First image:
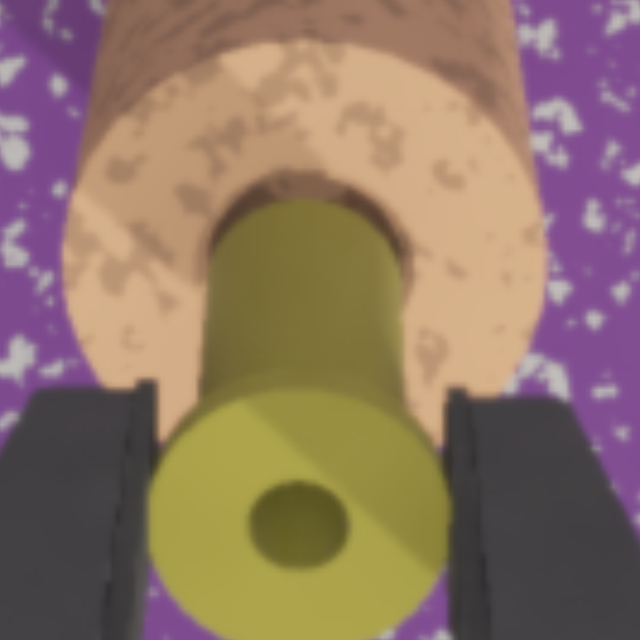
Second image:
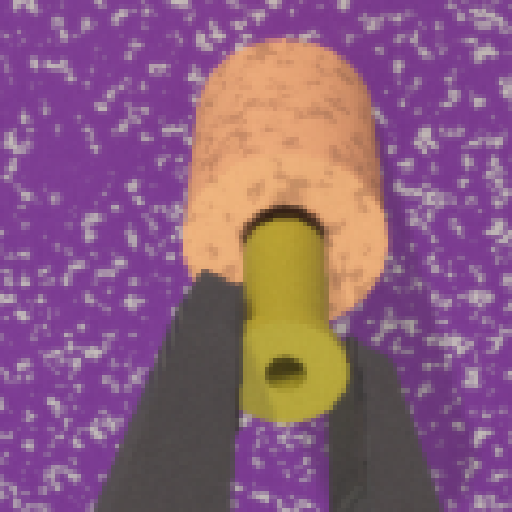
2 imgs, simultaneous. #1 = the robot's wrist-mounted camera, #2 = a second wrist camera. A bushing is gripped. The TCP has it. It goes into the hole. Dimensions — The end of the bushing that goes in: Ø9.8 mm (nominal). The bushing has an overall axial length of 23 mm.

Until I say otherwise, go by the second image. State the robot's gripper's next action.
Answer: It's lined up and straight, so slide it straight in.
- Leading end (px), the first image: (303, 289)
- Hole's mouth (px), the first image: (304, 270)
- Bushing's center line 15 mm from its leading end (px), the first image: (300, 433)
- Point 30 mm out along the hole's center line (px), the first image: (297, 582)
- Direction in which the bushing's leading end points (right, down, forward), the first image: [0.02, -0.48, 0.88]
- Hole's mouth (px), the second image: (285, 244)
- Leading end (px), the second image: (285, 254)
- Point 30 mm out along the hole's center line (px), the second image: (286, 397)
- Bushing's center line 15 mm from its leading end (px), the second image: (285, 327)
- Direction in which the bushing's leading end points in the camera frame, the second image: [0.00, -0.47, 0.88]
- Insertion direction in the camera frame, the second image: [0.00, -0.47, 0.88]
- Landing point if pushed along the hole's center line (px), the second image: (285, 244)
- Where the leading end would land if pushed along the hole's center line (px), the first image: (304, 269)

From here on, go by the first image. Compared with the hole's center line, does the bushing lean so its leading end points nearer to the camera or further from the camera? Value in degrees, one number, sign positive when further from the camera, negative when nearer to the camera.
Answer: 0
